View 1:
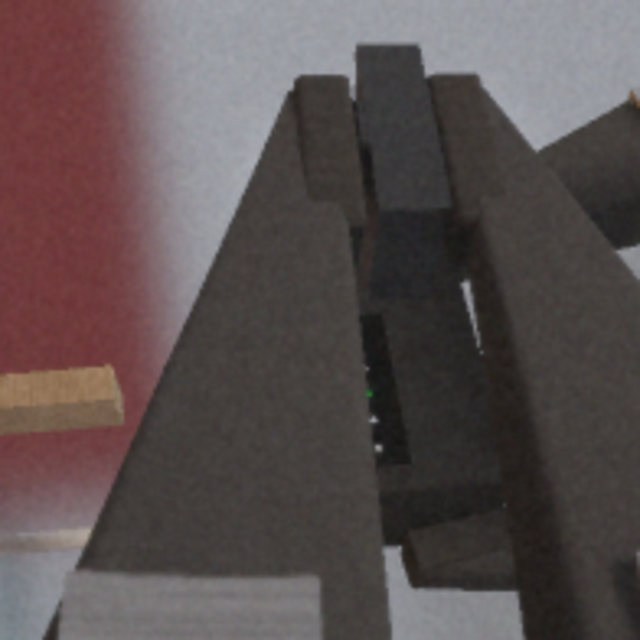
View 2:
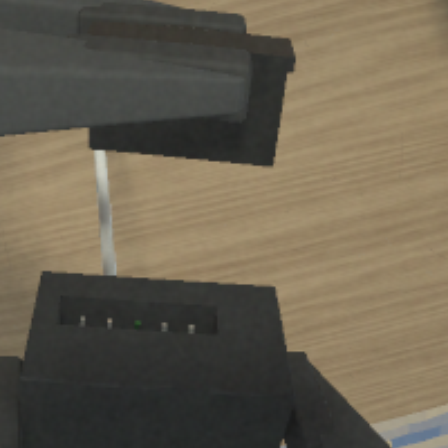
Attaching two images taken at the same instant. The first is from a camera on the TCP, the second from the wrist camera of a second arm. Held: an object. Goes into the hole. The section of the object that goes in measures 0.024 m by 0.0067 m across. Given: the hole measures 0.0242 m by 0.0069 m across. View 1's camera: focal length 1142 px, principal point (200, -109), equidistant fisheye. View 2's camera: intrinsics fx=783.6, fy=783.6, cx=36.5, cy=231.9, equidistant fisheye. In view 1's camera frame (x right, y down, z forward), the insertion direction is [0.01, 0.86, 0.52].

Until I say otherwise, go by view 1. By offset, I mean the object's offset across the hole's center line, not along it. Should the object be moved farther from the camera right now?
No
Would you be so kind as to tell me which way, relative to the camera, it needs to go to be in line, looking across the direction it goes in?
Toward the camera
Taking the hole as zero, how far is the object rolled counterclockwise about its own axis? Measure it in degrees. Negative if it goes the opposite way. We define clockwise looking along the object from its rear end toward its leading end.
-4
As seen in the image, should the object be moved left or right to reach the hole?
Right
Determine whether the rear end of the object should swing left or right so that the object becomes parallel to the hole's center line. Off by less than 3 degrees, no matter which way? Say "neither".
neither
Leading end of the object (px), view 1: (386, 218)
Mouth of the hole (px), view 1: (369, 387)
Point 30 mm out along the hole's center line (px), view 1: (395, 236)
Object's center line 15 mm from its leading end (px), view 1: (400, 122)
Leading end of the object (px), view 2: (181, 147)
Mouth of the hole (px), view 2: (138, 315)
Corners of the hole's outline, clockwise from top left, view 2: (61, 295), (215, 306), (218, 335), (56, 324)
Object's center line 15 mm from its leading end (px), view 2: (190, 39)
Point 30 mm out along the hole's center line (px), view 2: (152, 136)
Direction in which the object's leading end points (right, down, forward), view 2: [0.01, 0.83, 0.55]
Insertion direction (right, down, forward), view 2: [0.01, 0.83, 0.55]
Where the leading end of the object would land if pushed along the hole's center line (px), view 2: (163, 315)
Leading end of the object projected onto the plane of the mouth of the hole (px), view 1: (363, 363)
